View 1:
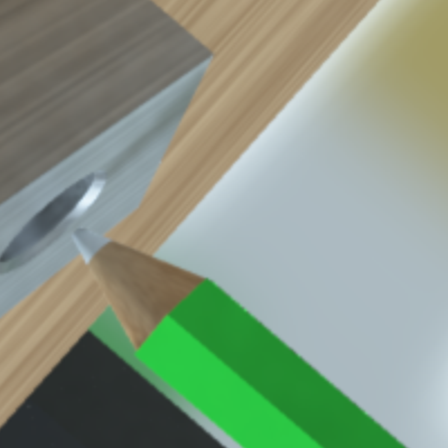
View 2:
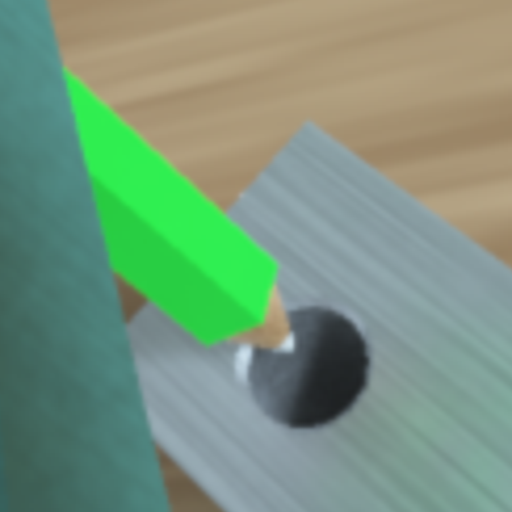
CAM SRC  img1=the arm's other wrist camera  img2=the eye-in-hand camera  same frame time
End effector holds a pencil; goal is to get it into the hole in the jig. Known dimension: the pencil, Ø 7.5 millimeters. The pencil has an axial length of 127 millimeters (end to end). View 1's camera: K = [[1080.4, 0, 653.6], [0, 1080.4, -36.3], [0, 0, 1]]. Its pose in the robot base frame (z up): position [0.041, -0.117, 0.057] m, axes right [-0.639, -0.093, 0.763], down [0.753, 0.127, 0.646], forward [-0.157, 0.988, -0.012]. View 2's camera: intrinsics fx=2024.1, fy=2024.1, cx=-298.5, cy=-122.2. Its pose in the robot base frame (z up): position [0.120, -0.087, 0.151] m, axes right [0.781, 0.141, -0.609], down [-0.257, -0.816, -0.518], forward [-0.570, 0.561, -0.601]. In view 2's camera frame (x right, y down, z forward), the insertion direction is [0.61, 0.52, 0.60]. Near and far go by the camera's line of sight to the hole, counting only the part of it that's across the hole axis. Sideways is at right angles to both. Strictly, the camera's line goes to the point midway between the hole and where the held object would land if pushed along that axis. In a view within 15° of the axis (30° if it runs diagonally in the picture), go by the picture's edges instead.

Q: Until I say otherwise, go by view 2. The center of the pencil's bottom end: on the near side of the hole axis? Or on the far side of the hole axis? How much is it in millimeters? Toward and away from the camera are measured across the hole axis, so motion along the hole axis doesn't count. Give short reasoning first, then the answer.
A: View 2: leading end at (288, 345), hole at (303, 363)
View 1: leading end at (75, 231), hole at (53, 221)
Let g be the gap along the axis, d the offset away from view 2's camera, and s the offset downward in view 2
s ≈ -0.2 mm
In view 2 it looks 1.3 mm out along the axis: 0.53 g + 0.85 d = 1.3
In view 1 it looks 1.6 mm out along the axis: 0.97 g + 0.11 d - 0.22 s = 1.6
Solving: g = 1.5 mm, d = 0.6 mm
=> Far side, 0.6 mm
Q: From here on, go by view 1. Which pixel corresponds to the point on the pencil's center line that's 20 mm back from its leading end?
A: (289, 414)
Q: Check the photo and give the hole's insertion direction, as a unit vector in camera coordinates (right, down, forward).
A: [-0.76, -0.65, 0.01]
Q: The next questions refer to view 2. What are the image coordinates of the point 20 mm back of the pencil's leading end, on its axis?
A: (136, 213)
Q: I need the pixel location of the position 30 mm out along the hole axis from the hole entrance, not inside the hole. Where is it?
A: (65, 156)
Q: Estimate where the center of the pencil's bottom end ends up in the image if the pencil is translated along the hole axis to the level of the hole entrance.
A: (299, 354)
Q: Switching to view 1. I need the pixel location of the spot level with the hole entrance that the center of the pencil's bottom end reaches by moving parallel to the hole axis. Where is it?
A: (59, 217)
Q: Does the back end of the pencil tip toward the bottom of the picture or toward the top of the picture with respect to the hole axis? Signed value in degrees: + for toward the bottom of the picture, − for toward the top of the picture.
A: 0
